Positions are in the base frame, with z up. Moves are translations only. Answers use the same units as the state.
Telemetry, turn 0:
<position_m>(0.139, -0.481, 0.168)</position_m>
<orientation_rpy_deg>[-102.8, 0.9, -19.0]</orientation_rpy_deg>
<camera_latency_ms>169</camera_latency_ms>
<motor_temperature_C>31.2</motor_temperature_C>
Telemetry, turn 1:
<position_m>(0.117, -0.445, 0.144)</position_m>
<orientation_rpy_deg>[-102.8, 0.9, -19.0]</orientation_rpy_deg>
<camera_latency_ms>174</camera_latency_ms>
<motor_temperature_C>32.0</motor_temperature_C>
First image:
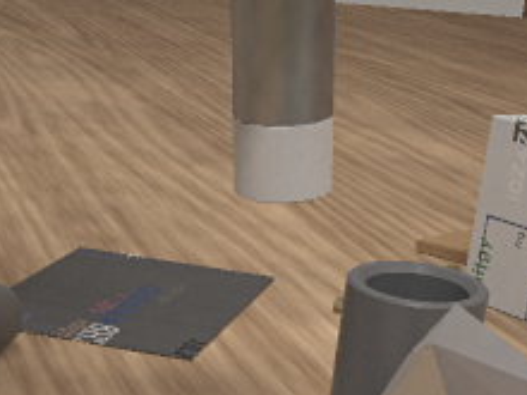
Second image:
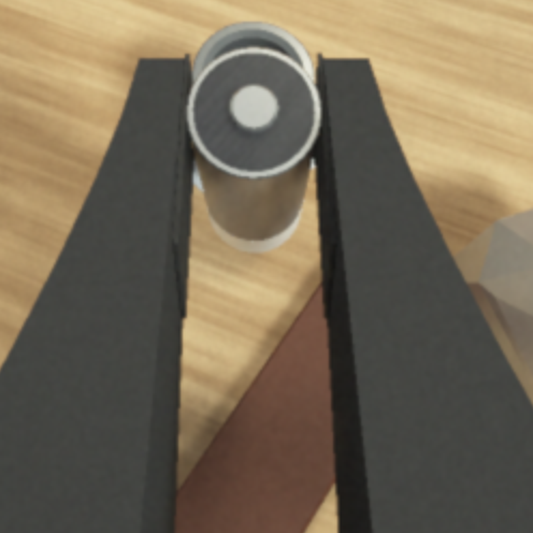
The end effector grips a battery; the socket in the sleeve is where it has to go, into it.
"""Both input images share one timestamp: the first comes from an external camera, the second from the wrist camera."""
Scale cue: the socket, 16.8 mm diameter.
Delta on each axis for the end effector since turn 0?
(-0.022, 0.036, -0.024)
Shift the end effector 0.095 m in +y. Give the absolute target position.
(0.117, -0.350, 0.144)
